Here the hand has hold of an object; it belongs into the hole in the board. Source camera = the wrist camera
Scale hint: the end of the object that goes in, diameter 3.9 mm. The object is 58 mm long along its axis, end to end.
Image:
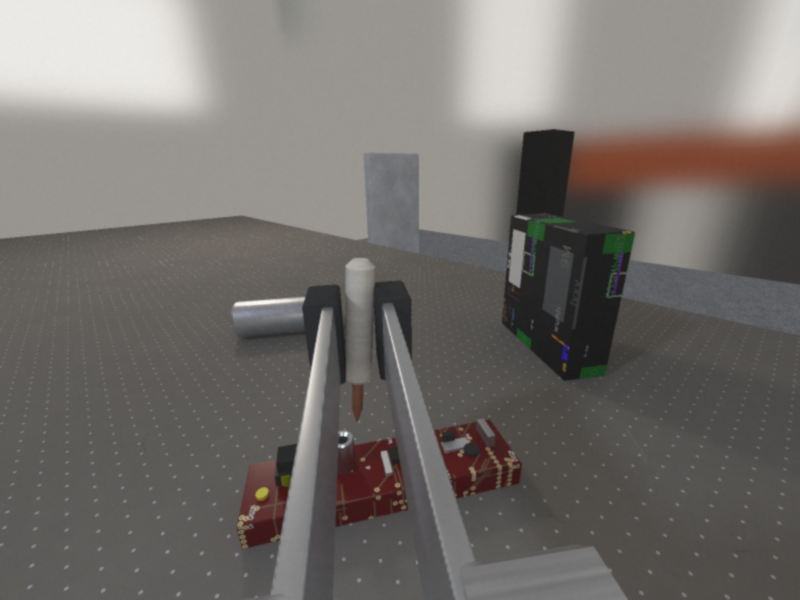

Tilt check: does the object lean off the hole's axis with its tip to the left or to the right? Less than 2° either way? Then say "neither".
left
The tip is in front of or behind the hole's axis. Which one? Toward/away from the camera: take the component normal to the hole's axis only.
in front
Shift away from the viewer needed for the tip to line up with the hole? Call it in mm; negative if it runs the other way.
1.9
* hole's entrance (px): (342, 438)
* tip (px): (356, 422)
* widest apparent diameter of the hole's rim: 12 px
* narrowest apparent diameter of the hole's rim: 8 px
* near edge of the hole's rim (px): (342, 442)
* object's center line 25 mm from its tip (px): (358, 358)
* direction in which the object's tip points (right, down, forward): [-0.06, 0.94, 0.32]
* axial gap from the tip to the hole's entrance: 7.6 mm
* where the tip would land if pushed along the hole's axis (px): (358, 439)
